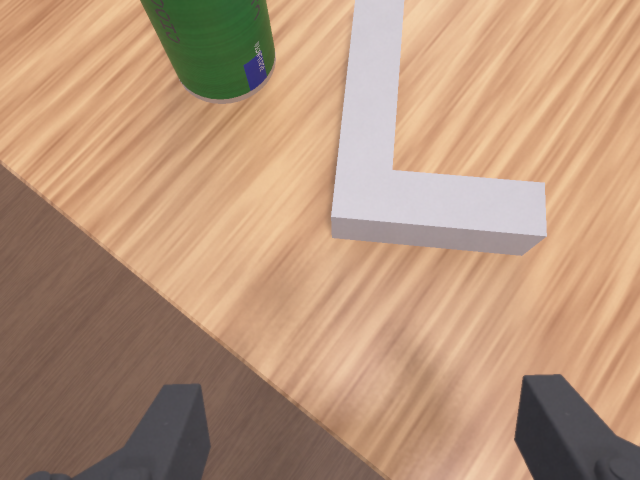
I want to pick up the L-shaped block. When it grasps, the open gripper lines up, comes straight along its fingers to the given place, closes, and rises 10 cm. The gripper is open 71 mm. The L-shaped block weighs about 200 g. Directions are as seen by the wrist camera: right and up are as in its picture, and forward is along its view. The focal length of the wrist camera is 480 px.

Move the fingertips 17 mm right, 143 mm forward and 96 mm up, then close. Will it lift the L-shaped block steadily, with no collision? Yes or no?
No
